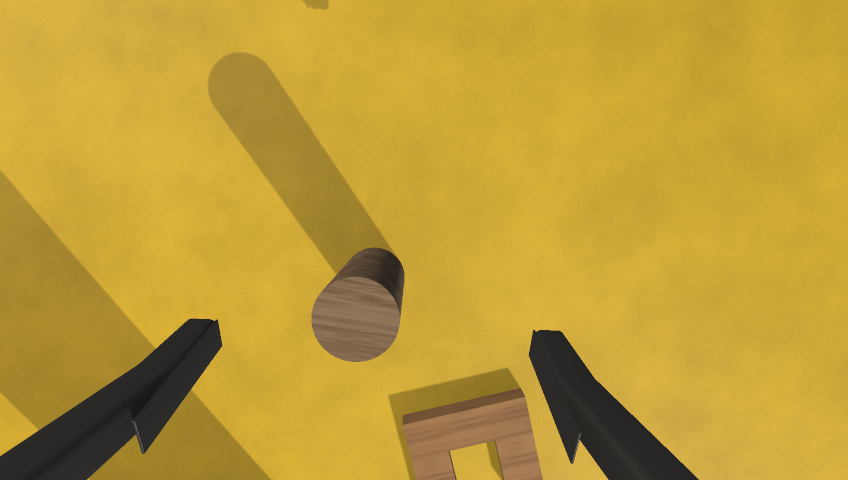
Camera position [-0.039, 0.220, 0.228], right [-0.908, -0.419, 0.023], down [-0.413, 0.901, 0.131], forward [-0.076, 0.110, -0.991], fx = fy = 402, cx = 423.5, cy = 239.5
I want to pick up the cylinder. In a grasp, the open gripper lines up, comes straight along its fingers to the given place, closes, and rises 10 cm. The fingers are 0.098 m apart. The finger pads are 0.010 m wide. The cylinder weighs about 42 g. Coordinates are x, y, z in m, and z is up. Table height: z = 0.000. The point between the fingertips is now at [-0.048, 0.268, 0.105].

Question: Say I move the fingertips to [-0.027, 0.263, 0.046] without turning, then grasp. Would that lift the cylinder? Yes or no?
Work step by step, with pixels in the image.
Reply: Open fingertips: [243, 258] and [459, 266]
Their height above the table: 0.046 m
Way in: clear.
The fingers overlap it by 0.032 m from their tips.
Width at the pads: 0.032 m
Once gripped, the pads press on it about 20° from head-on.
Weight: about 42 g
Center of mass: [367, 294]
The pads can hold that.
Answer: Yes

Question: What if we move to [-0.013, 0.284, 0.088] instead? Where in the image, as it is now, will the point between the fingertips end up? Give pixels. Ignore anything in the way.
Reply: [274, 320]

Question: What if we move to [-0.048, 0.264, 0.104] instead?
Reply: [382, 325]

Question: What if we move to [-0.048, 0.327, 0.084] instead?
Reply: [319, 452]

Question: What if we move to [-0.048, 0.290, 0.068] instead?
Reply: [363, 351]

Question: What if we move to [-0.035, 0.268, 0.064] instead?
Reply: [358, 288]

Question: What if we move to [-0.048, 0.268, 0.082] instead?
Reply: [382, 315]

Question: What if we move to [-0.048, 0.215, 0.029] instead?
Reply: [435, 184]

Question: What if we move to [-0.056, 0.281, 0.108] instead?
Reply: [382, 385]
